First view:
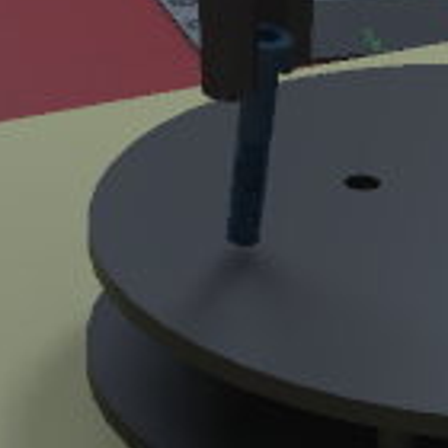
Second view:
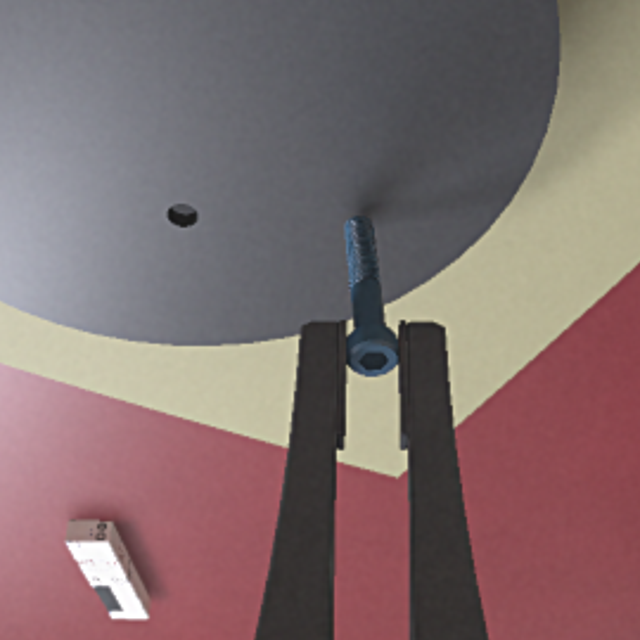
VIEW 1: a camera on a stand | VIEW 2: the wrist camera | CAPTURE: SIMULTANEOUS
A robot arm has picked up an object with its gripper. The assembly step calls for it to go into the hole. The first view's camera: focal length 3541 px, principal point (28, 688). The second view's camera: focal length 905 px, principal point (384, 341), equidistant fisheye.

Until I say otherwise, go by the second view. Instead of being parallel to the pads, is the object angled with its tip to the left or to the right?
left

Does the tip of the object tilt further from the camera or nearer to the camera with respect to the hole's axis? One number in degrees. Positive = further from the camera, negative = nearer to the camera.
6

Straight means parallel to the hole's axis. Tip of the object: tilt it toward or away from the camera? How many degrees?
Toward, 6°

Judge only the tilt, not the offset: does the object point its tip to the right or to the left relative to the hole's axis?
left
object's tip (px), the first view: (243, 238)
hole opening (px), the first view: (362, 182)
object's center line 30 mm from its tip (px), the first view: (264, 43)
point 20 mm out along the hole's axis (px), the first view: (370, 52)
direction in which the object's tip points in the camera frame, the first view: [-0.06, 0.79, 0.60]
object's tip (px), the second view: (358, 226)
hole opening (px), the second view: (182, 215)
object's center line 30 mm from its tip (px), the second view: (373, 355)
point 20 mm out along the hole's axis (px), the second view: (168, 304)
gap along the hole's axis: 1.9 mm
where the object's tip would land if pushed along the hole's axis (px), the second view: (358, 218)
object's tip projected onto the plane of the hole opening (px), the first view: (242, 250)

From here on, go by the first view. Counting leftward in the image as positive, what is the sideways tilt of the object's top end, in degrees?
-3°

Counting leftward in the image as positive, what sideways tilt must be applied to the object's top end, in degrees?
3°
